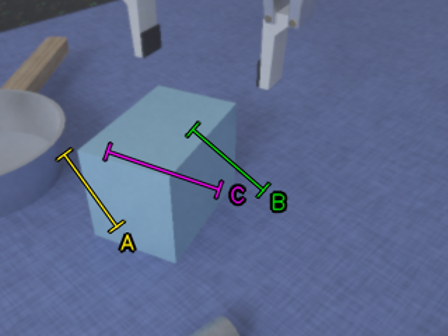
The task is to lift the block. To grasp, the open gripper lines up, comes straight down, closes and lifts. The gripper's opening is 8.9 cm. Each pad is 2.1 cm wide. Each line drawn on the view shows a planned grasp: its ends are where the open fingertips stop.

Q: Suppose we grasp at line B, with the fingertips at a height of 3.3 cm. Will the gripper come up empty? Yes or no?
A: Yes
